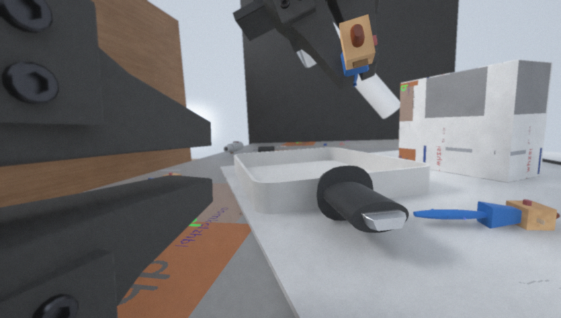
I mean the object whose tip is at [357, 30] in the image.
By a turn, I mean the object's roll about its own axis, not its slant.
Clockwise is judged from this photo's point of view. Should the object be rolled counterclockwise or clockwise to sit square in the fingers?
counterclockwise
